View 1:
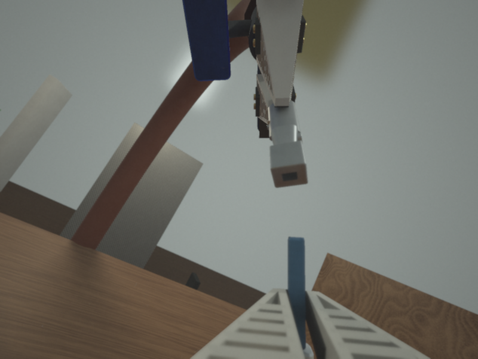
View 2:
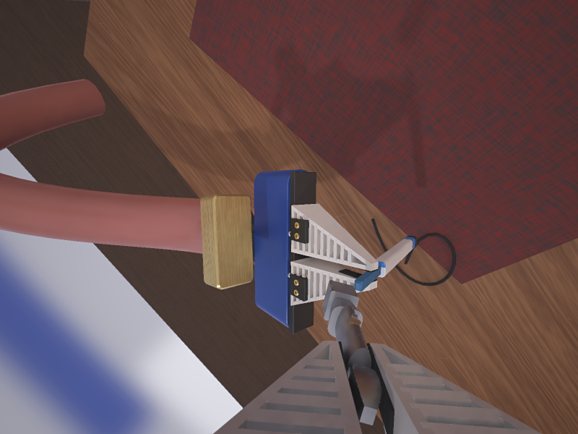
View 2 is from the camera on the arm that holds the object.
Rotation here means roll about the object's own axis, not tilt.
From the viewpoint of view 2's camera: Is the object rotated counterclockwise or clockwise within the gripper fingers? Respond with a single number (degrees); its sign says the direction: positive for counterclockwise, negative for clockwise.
-13

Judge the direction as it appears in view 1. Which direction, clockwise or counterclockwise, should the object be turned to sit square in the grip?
clockwise
